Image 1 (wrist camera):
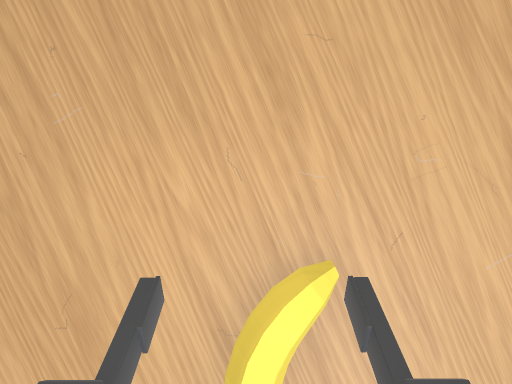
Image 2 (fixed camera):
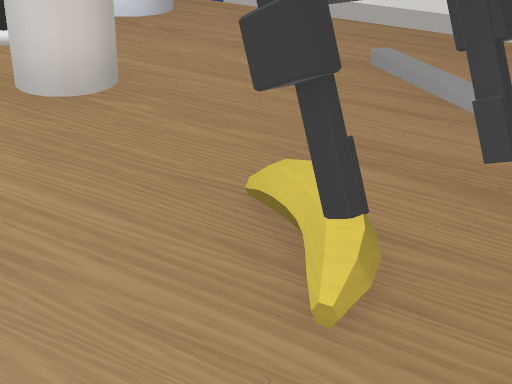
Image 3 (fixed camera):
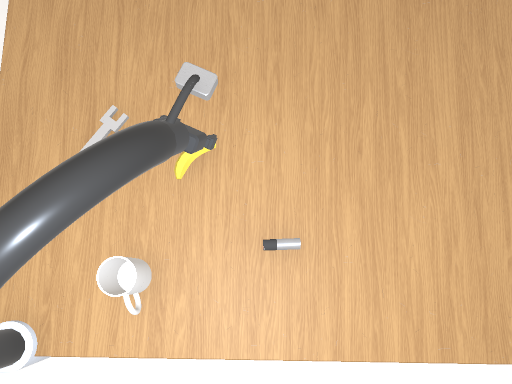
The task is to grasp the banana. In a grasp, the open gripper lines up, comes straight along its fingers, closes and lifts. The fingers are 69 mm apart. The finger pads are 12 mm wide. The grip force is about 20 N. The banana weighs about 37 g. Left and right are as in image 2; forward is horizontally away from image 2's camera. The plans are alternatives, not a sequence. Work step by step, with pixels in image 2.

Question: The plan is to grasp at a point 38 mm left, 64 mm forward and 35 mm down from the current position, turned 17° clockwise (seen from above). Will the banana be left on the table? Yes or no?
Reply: Open fingertips: [221, 202] and [370, 183]
Their height above the table: 6 mm
Way in: clear.
The fingers overlap it by 15 mm from their tips.
Width at the pads: 27 mm
Once gripped, the pads press on it about 10° from head-on.
Weight: about 37 g
Center of mass: [320, 219]
The pads can hold that.
Answer: No

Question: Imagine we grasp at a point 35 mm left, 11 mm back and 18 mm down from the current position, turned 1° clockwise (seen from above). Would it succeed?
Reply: Open fingertips: [232, 279] and [398, 219]
Their height above the table: 24 mm
Way in: clear.
The fingers overlap it by 2 mm from their tips.
They only catch its edge, so the first finger pushes it aside.
Answer: No.

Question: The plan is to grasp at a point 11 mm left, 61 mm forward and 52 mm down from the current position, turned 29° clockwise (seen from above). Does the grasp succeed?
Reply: Open fingertips: [281, 234] and [434, 228]
Their height above the table: -11 mm
Way in: a finger hits the banana at [279, 162].
Answer: No.

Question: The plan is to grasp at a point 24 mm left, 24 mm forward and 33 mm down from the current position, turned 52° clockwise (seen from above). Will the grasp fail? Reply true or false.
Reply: Open fingertips: [253, 220] and [435, 249]
Their height above the table: 9 mm
Way in: clear.
The fingers overlap it by 20 mm from their tips.
Width at the pads: 35 mm
Once gripped, the pads press on it about 5° from head-on.
Weight: about 37 g
Center of mass: [320, 219]
The pads can hold that.
Answer: false
